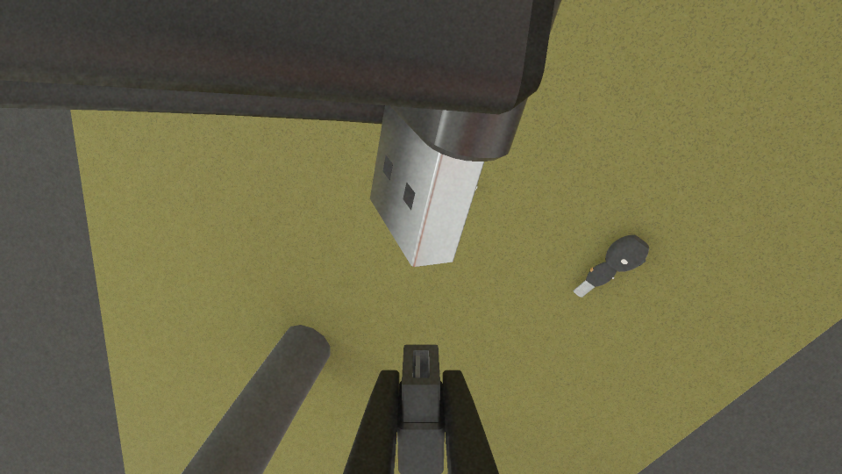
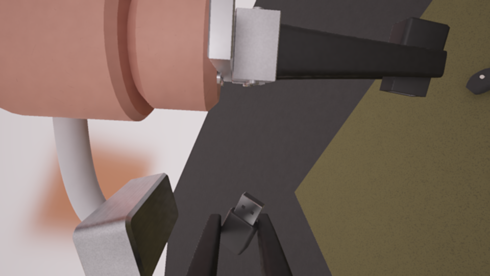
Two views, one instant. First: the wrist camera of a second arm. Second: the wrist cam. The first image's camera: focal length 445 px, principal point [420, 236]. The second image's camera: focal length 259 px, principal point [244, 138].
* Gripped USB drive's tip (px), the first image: [408, 229]
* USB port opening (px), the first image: [420, 363]
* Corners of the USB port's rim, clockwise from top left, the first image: [413, 350], [428, 350], [429, 377], [412, 377]
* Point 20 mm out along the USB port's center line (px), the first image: [420, 302]
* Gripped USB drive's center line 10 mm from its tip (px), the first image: [429, 138]
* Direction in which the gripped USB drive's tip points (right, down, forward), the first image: [-0.20, 0.81, 0.56]
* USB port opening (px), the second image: [401, 93]
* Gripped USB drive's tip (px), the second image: [253, 199]
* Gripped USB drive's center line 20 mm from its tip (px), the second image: [238, 228]
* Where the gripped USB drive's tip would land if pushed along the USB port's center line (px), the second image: [279, 69]

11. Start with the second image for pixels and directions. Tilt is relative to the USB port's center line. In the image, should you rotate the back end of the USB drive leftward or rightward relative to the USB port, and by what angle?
Rightward, 16°

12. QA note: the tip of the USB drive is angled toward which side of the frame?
Right

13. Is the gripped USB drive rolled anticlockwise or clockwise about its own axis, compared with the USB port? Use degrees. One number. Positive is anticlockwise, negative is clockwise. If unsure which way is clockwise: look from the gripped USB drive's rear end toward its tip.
26

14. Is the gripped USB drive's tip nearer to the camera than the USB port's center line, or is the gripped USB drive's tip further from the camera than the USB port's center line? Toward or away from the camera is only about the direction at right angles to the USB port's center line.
Nearer

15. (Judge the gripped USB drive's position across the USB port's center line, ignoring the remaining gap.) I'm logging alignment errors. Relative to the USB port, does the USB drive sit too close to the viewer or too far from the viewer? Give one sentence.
It sits too close to the viewer.

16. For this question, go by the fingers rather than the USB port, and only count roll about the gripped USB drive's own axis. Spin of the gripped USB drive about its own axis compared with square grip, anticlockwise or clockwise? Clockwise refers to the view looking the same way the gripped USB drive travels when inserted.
Anticlockwise

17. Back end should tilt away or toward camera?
toward

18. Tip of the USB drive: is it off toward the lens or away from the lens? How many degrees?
Toward the lens, 6°

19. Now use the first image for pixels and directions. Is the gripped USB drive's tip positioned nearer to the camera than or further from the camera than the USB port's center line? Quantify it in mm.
Nearer, 62 mm

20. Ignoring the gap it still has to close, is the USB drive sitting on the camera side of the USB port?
Yes
